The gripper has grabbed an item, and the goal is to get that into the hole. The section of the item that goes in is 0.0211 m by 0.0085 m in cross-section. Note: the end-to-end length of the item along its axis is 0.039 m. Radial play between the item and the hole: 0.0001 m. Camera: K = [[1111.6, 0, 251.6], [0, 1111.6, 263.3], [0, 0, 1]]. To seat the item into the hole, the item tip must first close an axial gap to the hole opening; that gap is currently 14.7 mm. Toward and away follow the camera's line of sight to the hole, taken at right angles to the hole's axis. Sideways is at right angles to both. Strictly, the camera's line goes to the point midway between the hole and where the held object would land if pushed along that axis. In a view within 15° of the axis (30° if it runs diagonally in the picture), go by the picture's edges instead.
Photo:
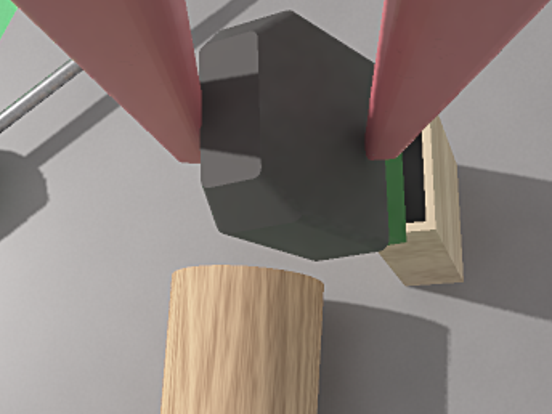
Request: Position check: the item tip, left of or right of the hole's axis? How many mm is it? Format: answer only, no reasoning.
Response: left, 3.8 mm
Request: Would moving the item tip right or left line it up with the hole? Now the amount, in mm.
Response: right, 3.8 mm
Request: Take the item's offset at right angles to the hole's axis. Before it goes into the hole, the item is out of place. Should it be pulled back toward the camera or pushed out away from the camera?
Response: Pushed out
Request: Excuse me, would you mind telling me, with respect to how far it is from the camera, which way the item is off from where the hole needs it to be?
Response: Too near the camera
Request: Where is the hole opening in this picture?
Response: [396, 160]
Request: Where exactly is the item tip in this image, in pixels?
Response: [378, 178]
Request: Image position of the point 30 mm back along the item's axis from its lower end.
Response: [268, 127]
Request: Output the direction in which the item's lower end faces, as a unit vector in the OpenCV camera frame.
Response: [0.56, 0.15, 0.81]
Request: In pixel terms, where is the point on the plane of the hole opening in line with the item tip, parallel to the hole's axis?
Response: [394, 203]
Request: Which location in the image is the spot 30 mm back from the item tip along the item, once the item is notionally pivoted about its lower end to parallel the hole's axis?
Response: [336, 110]
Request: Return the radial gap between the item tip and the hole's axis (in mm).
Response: 7.3 mm
